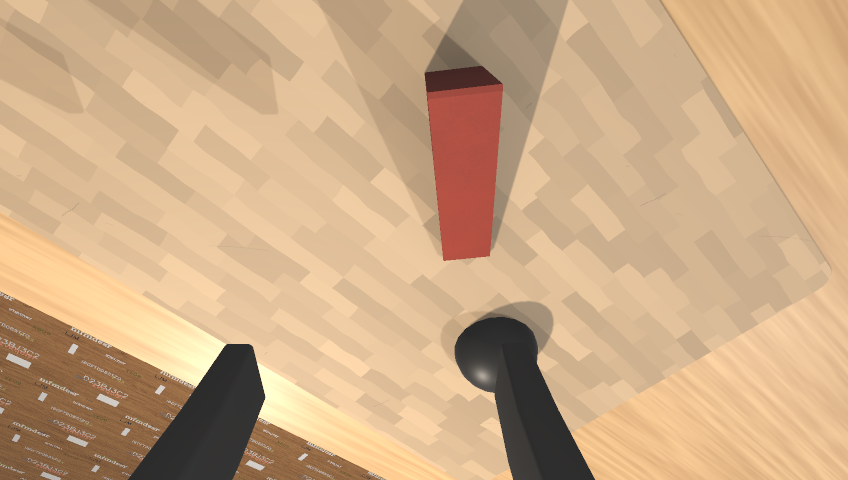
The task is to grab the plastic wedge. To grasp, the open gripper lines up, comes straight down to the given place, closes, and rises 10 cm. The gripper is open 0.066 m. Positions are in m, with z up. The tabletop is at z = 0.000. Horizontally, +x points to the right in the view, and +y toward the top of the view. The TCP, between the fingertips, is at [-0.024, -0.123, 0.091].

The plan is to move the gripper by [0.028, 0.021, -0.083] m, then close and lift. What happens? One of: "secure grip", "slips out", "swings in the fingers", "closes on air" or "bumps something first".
secure grip
